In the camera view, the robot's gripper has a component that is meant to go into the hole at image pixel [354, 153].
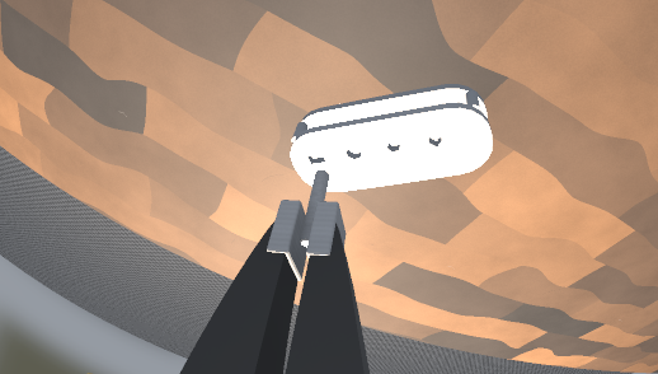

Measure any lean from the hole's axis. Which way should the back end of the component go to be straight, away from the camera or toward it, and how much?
Toward the camera, 5.2 degrees.

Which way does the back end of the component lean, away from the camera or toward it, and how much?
Away from the camera, 5.2 degrees.

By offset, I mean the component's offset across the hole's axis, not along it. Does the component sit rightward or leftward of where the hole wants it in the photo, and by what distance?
Leftward, 10 mm

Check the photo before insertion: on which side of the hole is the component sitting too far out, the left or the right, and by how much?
The left, 10 mm
